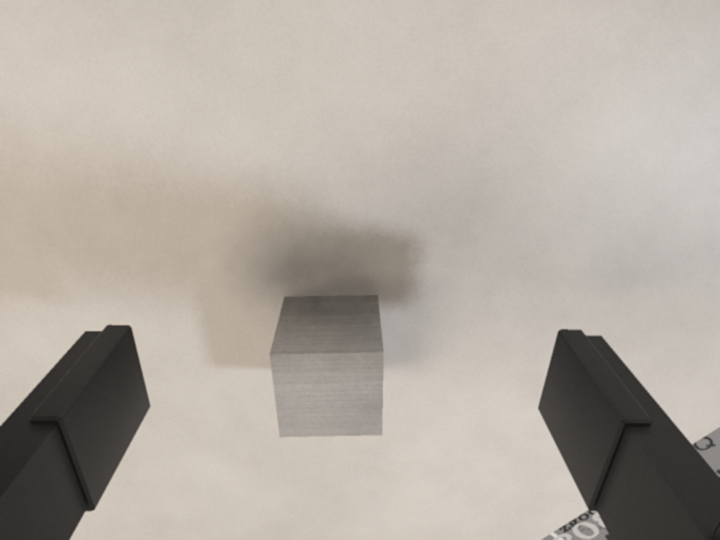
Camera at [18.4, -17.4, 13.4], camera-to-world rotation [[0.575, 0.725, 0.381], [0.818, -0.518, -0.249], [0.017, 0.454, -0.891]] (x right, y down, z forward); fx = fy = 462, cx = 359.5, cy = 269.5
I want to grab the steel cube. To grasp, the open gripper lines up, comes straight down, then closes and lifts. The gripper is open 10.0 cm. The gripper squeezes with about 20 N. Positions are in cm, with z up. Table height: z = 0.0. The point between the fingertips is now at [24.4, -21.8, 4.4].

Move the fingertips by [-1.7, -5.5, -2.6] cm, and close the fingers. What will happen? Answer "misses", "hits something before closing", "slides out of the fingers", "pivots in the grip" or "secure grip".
hits something before closing

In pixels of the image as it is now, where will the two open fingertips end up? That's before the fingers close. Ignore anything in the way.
[11, 359] and [332, 362]

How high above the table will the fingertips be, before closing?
1.7 cm

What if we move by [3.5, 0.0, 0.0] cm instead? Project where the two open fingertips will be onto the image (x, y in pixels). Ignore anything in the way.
[238, 449] and [598, 450]
